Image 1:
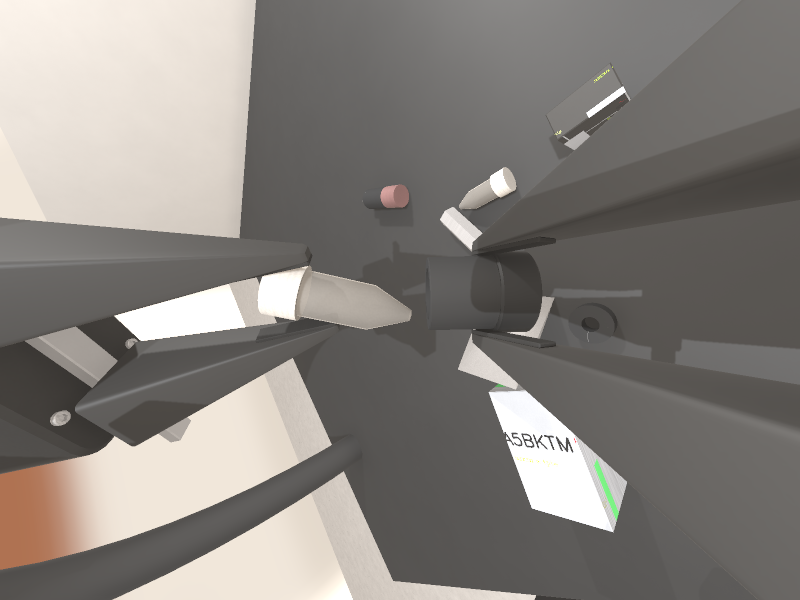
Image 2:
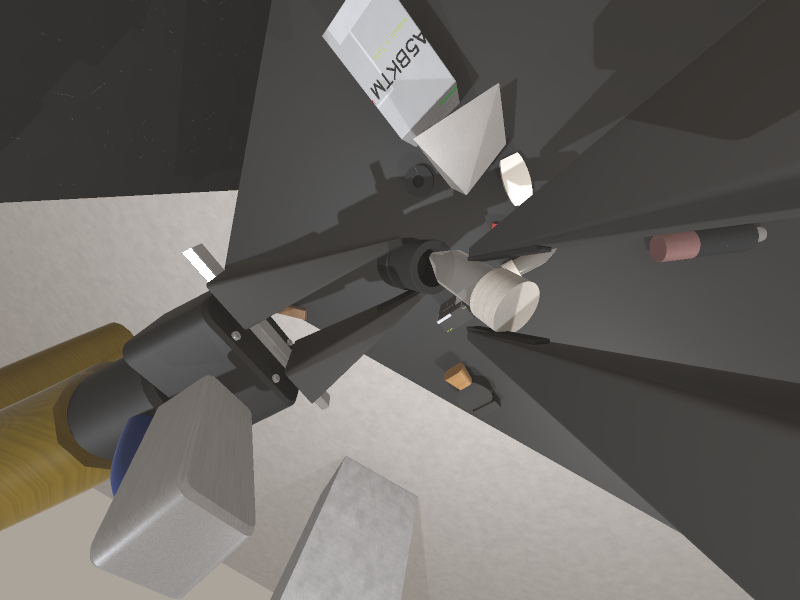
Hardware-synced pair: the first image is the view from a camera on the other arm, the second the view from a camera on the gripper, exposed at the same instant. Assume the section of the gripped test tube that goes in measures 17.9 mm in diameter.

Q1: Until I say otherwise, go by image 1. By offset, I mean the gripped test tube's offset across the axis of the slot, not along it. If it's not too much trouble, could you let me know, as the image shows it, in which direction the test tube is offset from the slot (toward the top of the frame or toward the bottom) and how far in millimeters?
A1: Toward the bottom of the frame, 8.7 mm
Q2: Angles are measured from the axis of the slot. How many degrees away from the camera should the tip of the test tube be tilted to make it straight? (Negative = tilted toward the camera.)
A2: -10°
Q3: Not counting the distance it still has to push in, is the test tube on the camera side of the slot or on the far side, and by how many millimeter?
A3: On the camera side, 1.6 mm.
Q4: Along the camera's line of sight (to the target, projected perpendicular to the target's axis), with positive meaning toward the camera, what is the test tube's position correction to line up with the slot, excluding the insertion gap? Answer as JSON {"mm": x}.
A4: {"mm": -1.6}
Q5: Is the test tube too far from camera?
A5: No
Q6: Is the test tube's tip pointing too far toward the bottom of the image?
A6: Yes
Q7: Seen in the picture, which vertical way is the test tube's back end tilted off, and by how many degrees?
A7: Up, 13°
